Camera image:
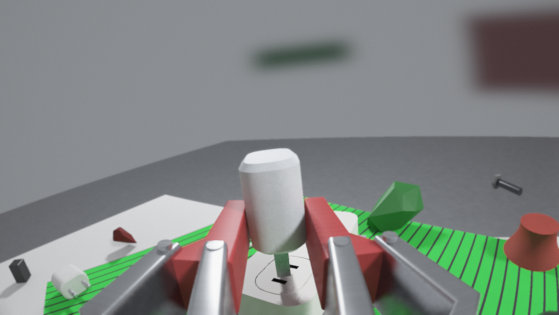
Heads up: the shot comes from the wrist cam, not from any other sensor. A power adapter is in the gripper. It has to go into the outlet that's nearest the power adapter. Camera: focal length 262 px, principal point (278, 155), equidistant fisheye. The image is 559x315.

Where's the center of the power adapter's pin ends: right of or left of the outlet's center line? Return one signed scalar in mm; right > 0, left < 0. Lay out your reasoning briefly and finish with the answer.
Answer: Tip at (283, 268), outlet at (285, 273)
Gap along the axis ≈ 4.1 mm
Pushed straight in, it lands at (284, 274)
Its miss has a component of 1.1 px left
Scale that way ≈ 2.07 px/mm
Offset = 1.1 / 2.07 = 0.5 mm
Final answer: -0.5
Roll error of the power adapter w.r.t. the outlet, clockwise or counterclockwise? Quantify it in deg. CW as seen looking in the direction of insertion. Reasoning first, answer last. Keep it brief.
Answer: Across its tip, its midline runs from (277, 268) to (290, 267)
Matched to the outlet, that would run from (277, 266) to (289, 269)
So it's rolled about 31° counterclockwise
Final answer: counterclockwise, 31°
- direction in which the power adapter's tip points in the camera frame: [0.12, 0.97, 0.20]
